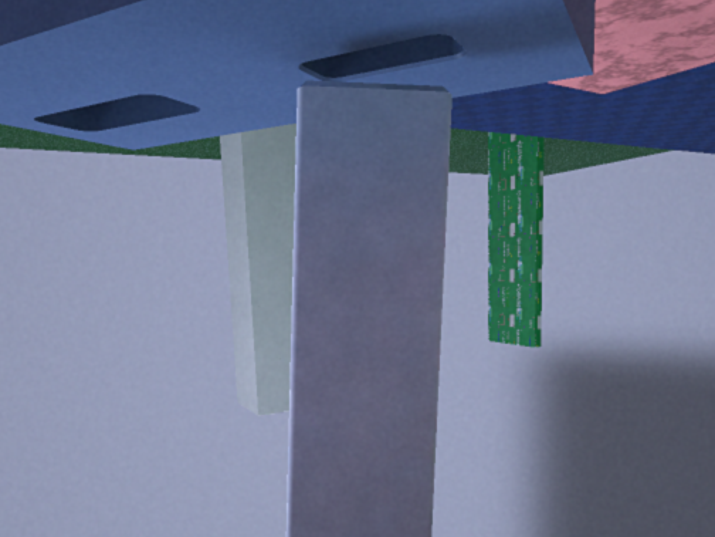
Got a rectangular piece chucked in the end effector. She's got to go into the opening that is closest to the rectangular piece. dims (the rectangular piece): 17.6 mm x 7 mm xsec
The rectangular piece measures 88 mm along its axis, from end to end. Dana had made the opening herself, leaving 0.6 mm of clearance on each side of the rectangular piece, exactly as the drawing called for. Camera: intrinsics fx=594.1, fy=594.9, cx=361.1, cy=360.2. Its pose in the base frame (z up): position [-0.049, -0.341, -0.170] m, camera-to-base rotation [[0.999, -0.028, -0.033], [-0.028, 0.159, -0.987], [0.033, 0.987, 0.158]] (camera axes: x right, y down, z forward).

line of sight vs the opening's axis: 72 degrees

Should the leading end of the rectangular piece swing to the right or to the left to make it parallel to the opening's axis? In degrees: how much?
left, 4 degrees
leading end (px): x=374, y=91

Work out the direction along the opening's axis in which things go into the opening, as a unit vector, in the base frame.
[0.00, 0.00, -1.00]

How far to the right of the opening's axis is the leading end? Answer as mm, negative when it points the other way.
-0.8

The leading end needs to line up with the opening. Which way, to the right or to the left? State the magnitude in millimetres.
right, 0.8 mm

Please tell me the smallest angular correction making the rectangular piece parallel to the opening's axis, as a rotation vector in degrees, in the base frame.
[4, 4, 0]
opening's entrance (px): x=380, y=60

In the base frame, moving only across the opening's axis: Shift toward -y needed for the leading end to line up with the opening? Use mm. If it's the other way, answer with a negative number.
1.7
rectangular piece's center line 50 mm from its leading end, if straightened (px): x=385, y=498
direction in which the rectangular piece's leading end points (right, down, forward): [0.04, -1.00, -0.08]
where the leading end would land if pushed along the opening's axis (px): x=373, y=56

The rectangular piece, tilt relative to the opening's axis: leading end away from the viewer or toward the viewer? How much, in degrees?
away, 4 degrees

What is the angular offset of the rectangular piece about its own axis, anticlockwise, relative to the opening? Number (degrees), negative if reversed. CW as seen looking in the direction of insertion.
-28

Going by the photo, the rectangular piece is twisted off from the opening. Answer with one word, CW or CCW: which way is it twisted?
CW

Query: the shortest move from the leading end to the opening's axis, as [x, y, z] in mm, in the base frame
[0.8, -1.7, 0.0]

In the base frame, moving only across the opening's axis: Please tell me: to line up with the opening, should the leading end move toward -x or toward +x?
+x
